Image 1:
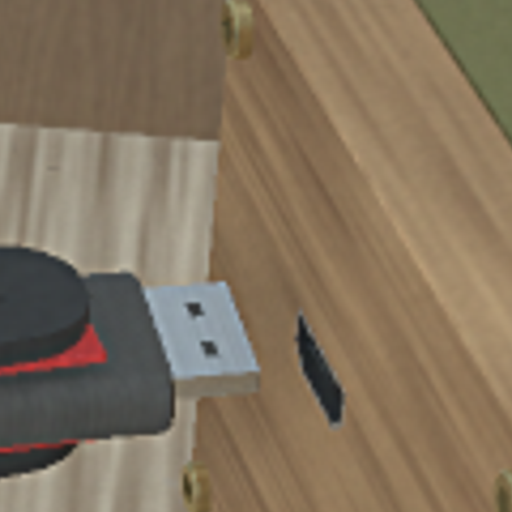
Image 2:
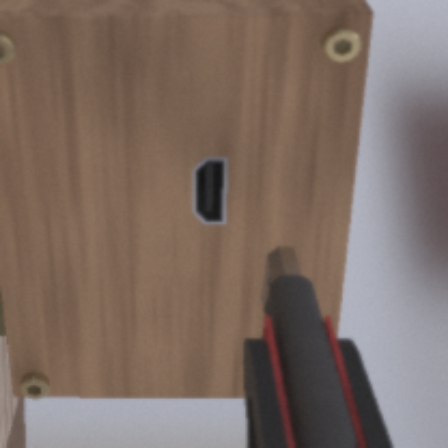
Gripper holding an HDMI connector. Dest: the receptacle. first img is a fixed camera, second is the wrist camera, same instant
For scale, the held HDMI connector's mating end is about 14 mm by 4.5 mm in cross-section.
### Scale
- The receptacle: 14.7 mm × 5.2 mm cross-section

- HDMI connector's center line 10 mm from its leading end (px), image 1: [142, 351]
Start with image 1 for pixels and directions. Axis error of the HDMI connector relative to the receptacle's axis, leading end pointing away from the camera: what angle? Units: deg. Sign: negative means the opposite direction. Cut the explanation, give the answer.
-3
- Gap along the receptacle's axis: 12 mm
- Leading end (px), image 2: [276, 276]
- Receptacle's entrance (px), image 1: [319, 375]
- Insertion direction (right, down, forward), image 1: [0.94, -0.12, 0.33]
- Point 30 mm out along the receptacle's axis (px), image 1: [33, 404]
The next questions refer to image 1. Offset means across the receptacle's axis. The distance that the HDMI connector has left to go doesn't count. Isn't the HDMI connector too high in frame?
Yes
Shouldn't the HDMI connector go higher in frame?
No
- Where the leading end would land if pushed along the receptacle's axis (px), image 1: [356, 332]
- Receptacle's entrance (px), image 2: [209, 191]
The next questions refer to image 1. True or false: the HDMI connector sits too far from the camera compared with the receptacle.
False
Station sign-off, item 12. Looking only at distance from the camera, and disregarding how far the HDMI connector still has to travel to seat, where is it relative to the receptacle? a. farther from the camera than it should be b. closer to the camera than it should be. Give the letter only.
b
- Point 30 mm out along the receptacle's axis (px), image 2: [227, 334]
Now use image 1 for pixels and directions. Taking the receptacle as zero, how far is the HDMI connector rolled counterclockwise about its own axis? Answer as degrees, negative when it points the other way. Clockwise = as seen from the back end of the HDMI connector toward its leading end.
-4
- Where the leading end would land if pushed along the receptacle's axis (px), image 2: [265, 226]
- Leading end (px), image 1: [242, 343]
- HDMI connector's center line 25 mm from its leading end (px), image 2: [306, 415]
